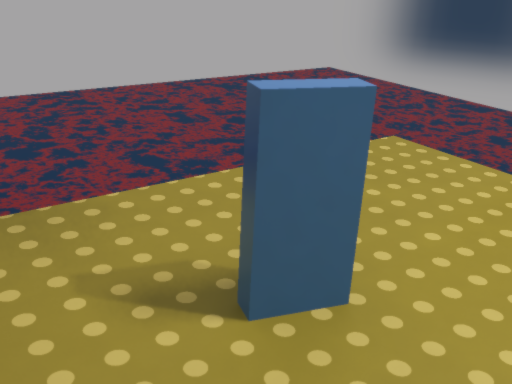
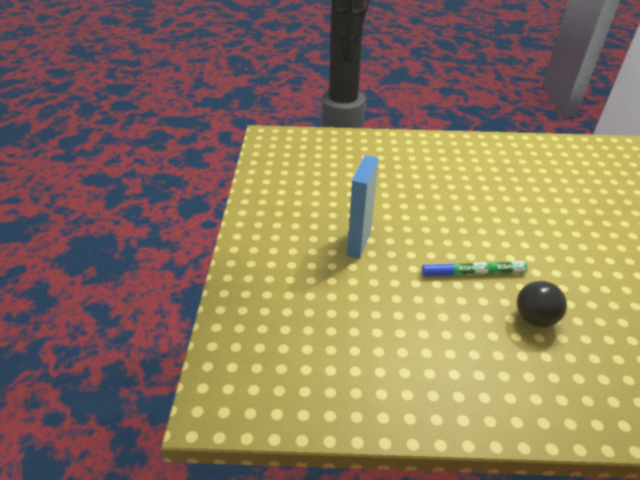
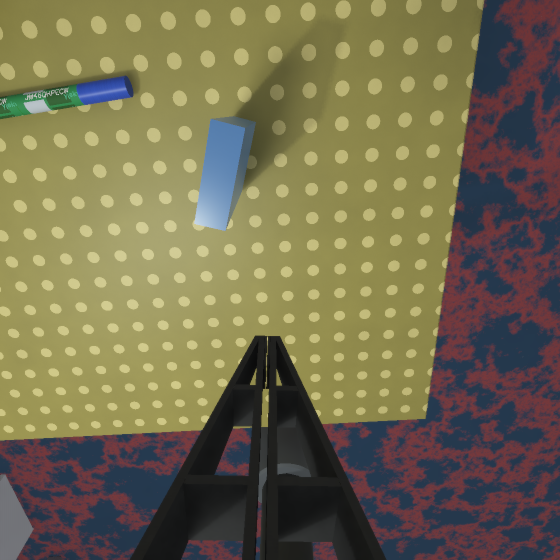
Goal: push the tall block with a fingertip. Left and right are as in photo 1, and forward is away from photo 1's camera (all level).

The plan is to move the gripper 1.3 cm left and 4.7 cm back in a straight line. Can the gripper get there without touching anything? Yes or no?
Yes
